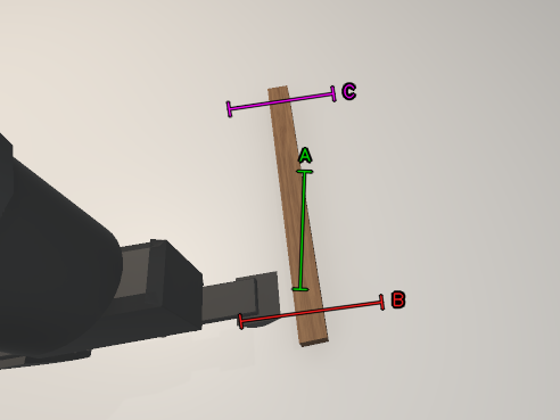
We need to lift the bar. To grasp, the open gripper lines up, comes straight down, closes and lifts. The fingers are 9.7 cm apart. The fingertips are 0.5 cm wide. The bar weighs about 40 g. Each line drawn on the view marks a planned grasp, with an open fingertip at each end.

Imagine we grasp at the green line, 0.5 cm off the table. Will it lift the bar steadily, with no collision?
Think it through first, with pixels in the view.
Open fingertips: (304, 171) and (300, 289)
Way in: a finger hits the bar at (301, 285).
Answer: No.
